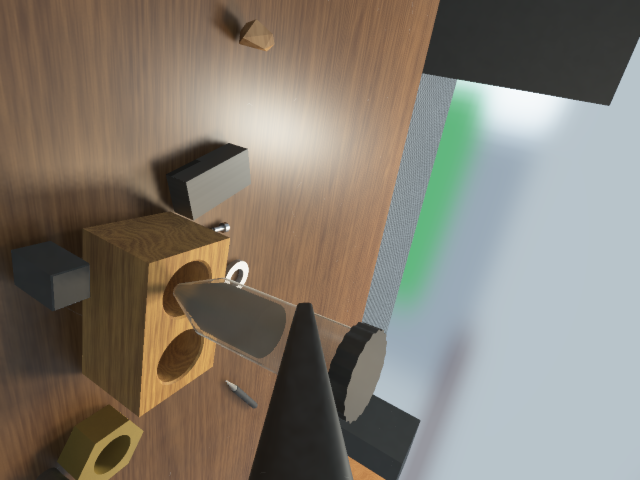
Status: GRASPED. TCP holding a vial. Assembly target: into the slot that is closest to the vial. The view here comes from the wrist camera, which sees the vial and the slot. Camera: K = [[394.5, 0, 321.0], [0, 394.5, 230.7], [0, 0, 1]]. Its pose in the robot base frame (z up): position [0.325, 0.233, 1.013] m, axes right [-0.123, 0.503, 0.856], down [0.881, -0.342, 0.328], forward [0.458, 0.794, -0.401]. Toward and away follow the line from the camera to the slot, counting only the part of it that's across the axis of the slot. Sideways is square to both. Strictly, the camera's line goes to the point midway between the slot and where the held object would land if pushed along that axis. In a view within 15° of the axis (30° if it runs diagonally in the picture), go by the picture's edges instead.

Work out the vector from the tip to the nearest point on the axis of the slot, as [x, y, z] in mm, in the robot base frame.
[7.2, 9.8, 0.0]
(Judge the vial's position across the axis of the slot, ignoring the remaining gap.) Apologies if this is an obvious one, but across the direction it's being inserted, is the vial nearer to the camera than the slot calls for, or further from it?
nearer
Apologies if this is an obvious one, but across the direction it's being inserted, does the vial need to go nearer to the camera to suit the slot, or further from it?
further
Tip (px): (178, 290)
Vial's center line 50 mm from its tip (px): (254, 324)
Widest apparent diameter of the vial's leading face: 15 px
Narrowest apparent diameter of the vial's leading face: 10 px
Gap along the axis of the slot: 4 mm
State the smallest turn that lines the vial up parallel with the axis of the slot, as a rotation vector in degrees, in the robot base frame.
[-2, 7, 0]
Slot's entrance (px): (188, 289)
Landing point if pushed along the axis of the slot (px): (173, 287)
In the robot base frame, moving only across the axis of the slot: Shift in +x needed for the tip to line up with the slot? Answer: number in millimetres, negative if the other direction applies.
7
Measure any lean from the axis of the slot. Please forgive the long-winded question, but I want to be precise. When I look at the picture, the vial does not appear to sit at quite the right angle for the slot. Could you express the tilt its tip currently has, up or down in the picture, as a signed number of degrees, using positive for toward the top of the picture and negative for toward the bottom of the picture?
-3.1°
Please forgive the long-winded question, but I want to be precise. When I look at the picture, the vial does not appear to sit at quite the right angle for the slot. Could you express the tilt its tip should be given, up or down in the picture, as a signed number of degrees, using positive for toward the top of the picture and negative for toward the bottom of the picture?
+3.1°
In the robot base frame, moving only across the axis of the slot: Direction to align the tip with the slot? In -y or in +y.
+y
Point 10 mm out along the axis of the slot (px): (202, 297)
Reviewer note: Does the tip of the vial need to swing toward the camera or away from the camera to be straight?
The tip needs to swing 6.5° toward the camera.
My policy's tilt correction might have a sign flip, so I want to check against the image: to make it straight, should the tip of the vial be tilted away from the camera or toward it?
The tip should be tilted toward the camera.
